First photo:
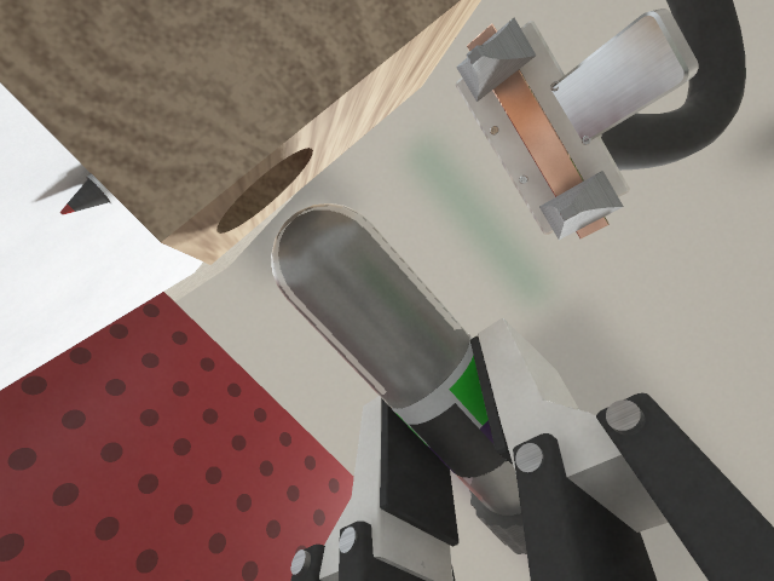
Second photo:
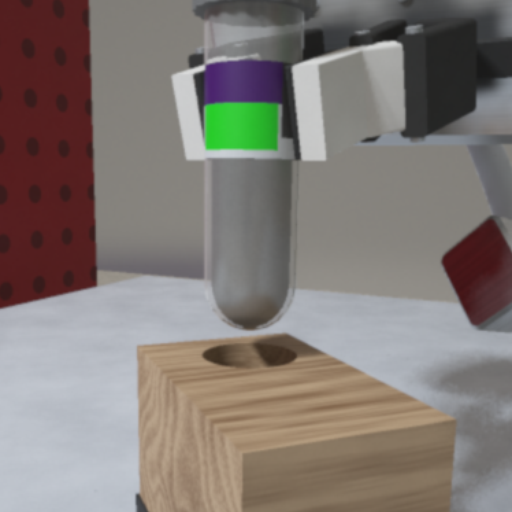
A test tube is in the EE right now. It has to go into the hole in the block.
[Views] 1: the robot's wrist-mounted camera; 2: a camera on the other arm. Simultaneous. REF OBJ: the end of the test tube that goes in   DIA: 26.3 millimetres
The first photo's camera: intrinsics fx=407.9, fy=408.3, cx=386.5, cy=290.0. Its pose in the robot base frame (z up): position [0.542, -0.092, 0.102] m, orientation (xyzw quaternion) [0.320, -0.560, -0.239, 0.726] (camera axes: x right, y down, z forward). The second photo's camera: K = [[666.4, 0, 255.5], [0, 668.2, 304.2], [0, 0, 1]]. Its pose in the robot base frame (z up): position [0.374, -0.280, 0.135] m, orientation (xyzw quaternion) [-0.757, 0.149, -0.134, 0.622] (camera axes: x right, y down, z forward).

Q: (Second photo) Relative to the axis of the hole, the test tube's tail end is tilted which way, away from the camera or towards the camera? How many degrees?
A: 0.0 degrees
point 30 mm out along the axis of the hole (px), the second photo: (251, 252)
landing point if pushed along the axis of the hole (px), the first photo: (266, 192)
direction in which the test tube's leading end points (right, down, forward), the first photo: [-0.66, -0.73, -0.17]
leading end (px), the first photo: (290, 218)
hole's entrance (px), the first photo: (266, 191)
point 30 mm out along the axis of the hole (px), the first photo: (356, 290)

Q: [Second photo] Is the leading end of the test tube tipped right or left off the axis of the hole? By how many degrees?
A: 0.0 degrees
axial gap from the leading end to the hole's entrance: 7.8 mm
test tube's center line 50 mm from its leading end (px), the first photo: (432, 372)
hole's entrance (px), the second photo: (249, 354)
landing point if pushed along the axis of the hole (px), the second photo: (249, 354)
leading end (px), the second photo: (249, 328)
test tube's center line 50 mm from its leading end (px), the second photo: (252, 151)
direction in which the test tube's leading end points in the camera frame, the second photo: [-0.02, 0.98, 0.19]
